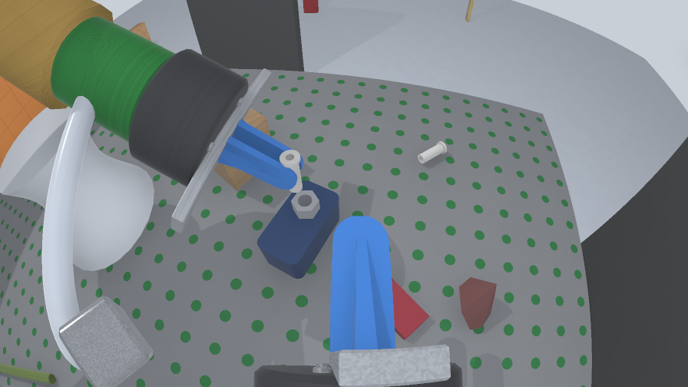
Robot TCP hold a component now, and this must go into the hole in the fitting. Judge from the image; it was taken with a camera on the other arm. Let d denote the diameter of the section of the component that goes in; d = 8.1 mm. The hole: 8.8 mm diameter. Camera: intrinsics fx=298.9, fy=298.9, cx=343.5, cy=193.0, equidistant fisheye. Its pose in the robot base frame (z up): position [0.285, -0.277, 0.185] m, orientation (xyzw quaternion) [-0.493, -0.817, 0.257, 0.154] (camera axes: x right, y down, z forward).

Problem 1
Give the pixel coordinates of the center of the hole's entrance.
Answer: [304, 200]
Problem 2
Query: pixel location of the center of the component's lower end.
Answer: [295, 187]
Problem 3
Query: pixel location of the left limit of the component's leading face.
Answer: [289, 188]
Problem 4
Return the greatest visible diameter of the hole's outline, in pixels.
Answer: 14 px
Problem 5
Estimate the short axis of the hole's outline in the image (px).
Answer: 12 px
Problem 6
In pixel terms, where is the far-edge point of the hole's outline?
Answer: [303, 194]
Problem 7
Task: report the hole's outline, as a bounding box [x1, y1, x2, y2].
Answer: [297, 194, 312, 206]
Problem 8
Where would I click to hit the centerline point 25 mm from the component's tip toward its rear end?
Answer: [290, 158]
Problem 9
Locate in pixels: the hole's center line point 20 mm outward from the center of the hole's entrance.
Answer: [301, 180]
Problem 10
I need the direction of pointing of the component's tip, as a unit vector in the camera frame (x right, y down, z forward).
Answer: [0.00, 0.59, 0.81]
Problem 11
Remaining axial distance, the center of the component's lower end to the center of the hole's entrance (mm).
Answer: 9.4 mm
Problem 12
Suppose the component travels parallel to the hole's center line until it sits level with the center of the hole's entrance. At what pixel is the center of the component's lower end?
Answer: [297, 196]
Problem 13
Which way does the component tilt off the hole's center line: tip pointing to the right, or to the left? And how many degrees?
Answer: Left, 1 degree
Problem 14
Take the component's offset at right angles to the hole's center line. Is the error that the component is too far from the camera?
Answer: Yes
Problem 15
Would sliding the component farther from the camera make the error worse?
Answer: Yes
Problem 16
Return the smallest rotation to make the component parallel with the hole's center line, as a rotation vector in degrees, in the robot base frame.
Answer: [0, 1, 0]
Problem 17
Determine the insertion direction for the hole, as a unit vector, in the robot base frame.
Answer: [0.00, 0.00, -1.00]
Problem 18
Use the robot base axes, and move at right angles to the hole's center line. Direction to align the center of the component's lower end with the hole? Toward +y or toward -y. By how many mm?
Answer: +y, 5.6 mm
